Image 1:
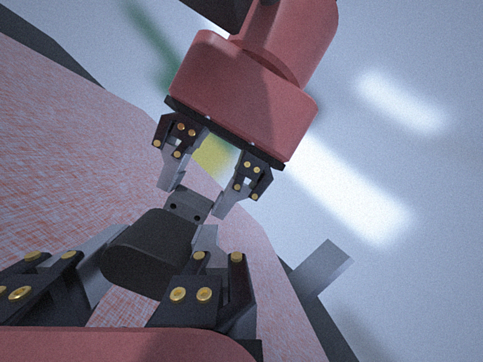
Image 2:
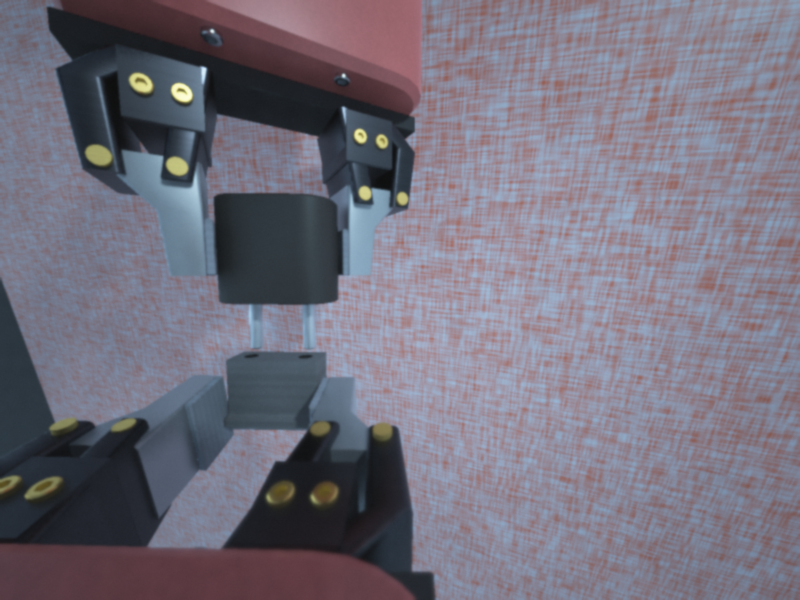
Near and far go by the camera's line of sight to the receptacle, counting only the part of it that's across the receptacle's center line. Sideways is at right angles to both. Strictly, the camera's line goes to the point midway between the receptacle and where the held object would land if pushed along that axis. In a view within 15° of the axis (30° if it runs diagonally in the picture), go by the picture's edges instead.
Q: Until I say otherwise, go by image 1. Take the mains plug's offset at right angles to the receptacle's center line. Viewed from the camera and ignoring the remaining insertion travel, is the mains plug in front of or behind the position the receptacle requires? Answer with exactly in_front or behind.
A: behind
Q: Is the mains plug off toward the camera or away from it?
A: away
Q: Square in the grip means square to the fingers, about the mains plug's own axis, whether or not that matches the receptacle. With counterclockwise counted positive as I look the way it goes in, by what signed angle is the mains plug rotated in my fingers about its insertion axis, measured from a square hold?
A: -29°
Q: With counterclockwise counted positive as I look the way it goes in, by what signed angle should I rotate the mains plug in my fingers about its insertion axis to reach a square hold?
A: 29°
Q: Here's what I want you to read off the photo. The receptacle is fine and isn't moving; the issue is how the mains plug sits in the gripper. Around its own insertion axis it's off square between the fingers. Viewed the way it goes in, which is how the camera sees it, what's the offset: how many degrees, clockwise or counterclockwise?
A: 29 degrees clockwise
